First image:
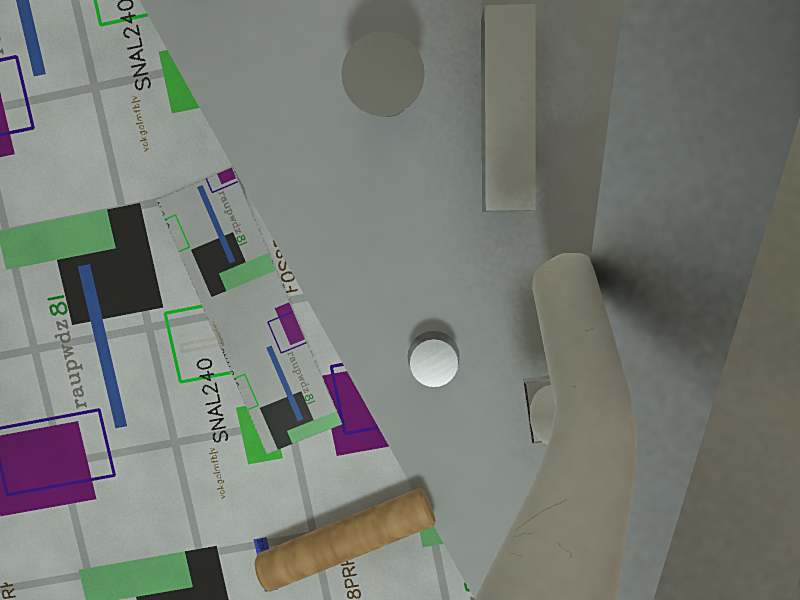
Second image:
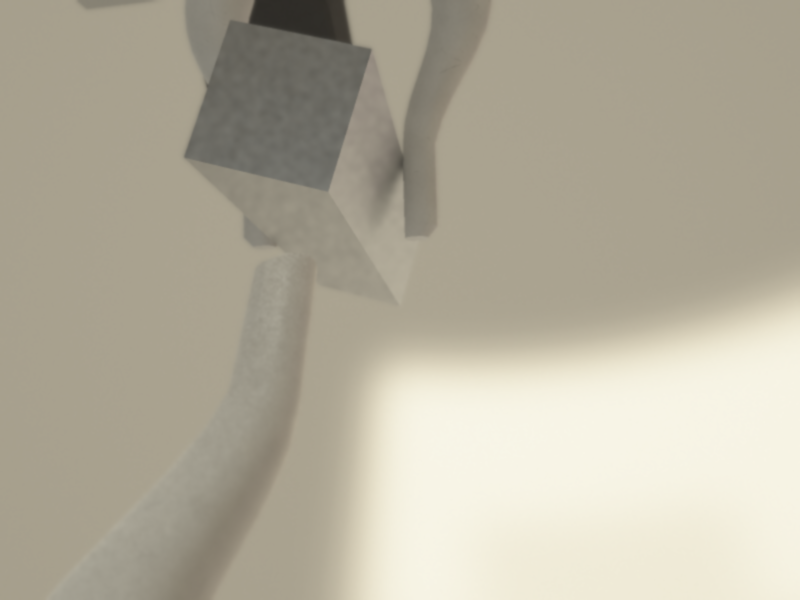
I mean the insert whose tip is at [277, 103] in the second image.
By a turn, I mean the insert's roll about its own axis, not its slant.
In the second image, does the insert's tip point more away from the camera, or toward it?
Toward
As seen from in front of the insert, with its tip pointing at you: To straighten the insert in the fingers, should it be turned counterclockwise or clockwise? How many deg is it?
17° counterclockwise
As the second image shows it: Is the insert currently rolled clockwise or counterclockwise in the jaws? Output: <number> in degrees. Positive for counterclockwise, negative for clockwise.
-17
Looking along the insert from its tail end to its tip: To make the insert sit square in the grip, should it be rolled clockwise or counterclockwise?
Clockwise
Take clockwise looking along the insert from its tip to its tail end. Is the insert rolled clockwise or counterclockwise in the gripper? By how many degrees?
17° clockwise
